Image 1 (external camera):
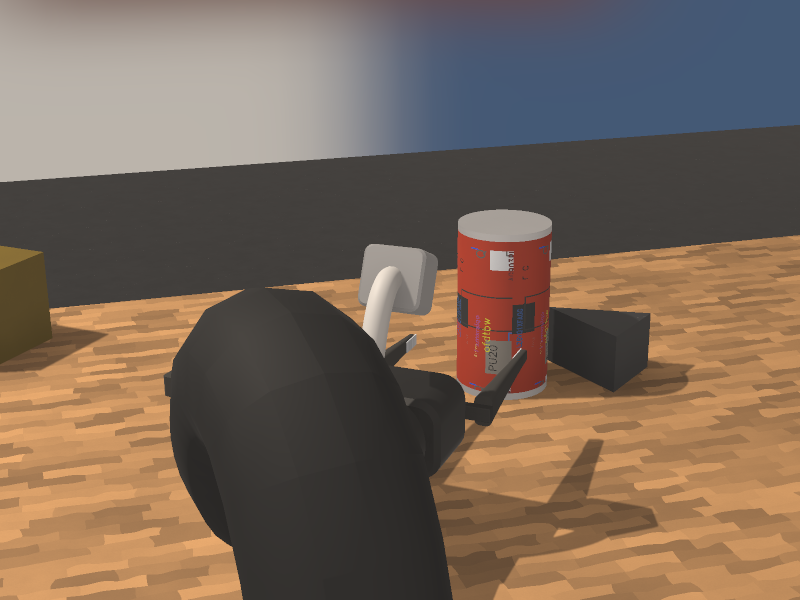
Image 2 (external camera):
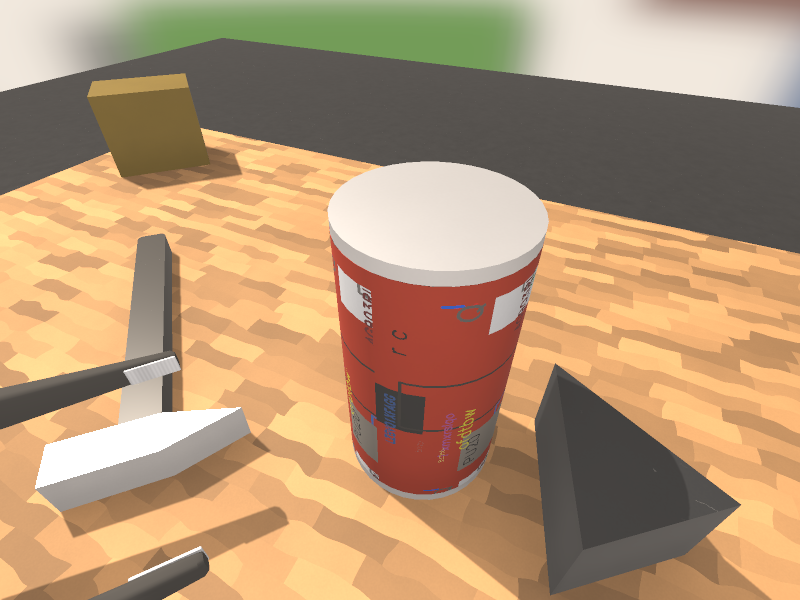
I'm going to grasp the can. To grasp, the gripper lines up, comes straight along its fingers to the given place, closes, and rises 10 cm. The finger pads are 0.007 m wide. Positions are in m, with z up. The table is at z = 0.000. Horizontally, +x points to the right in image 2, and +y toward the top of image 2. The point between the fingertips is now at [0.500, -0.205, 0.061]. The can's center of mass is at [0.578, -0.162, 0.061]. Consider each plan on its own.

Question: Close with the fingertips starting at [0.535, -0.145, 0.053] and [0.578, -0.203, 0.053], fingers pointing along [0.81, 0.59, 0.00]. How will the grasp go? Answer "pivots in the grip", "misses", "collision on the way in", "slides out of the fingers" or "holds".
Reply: slides out of the fingers

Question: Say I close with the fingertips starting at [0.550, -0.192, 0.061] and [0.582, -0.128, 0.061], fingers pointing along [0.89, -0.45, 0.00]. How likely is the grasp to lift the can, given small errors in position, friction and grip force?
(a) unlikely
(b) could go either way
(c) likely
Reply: b
